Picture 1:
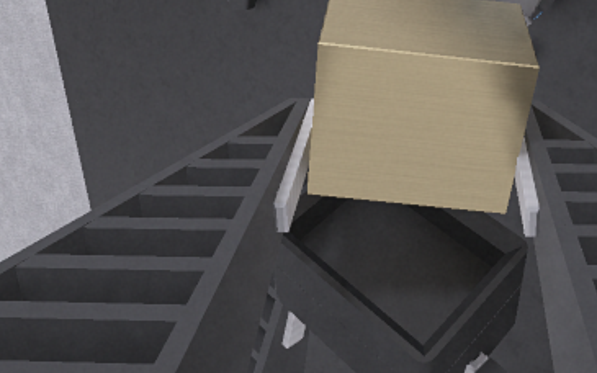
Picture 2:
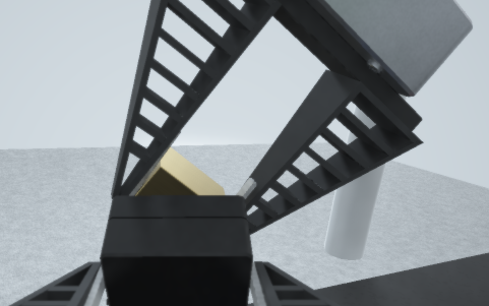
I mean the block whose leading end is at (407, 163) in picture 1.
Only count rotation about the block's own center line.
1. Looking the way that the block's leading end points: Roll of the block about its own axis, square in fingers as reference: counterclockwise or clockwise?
counterclockwise
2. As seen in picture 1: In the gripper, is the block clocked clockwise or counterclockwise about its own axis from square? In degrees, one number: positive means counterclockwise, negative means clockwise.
+2
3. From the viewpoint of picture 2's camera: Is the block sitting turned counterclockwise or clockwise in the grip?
clockwise
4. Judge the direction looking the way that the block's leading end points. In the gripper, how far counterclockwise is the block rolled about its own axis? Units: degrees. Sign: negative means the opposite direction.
+2
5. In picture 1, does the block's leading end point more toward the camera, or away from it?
away
